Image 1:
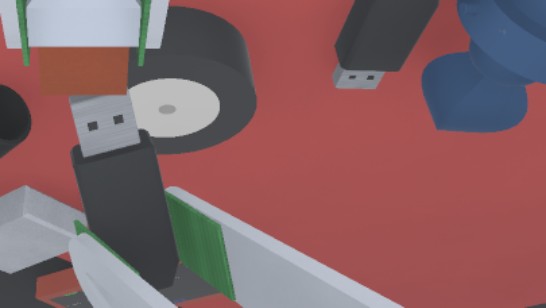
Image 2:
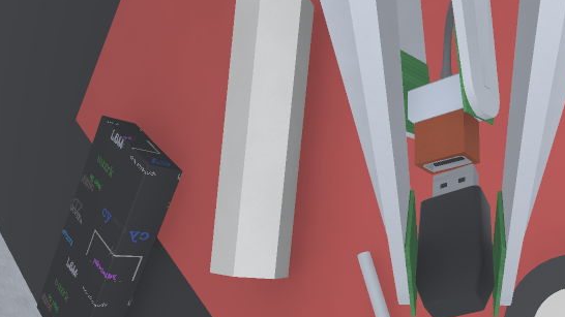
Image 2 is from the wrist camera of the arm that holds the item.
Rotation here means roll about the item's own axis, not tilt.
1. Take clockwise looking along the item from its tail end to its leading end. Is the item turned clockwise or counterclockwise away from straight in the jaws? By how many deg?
counterclockwise, 23 degrees

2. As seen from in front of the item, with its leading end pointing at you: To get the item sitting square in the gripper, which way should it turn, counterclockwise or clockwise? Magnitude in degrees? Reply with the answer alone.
counterclockwise, 23 degrees

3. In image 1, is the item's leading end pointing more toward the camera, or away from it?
toward

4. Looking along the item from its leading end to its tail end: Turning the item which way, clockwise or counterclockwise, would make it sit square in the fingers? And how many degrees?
counterclockwise, 23 degrees

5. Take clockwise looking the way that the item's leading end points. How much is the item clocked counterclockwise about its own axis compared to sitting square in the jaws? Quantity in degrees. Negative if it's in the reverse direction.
23
